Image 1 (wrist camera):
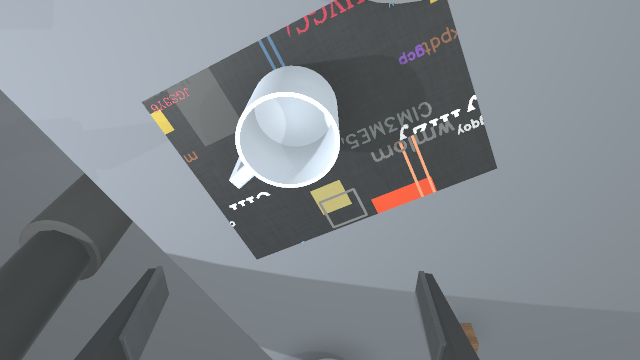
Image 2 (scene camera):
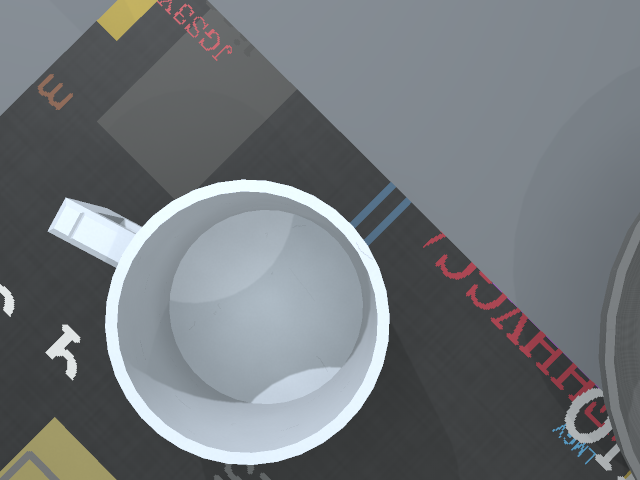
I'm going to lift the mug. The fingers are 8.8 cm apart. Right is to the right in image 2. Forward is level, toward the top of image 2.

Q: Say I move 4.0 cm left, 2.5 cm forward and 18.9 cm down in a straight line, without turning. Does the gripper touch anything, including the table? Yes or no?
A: No
